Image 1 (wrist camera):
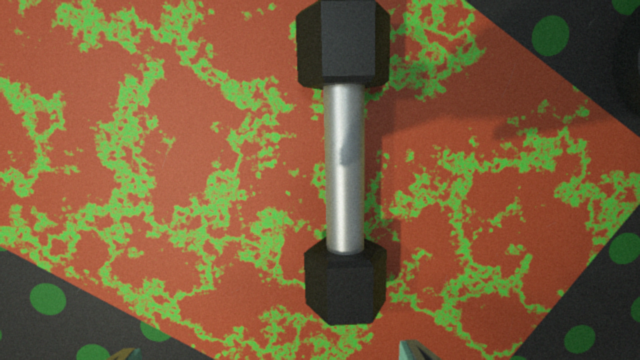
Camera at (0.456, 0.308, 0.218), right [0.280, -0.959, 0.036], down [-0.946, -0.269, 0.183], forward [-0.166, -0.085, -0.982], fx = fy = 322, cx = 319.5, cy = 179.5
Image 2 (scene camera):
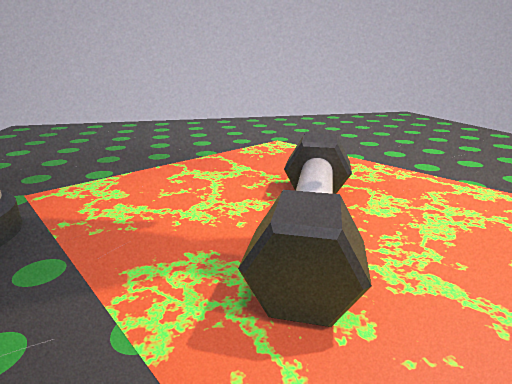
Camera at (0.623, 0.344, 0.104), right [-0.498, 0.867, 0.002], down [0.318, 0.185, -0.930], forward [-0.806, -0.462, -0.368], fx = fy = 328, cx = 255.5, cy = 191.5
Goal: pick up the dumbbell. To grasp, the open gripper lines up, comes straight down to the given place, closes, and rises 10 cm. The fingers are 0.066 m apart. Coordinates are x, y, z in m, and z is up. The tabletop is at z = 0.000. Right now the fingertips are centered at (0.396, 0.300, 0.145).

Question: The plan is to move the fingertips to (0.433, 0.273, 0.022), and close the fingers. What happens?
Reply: It's held firmly, and lifts cleanly.

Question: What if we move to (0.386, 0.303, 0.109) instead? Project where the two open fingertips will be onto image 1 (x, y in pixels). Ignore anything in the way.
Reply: (179, 310) and (357, 305)

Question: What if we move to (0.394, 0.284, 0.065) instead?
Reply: (254, 254) and (384, 251)

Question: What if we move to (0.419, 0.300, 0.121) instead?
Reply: (194, 243) and (401, 239)
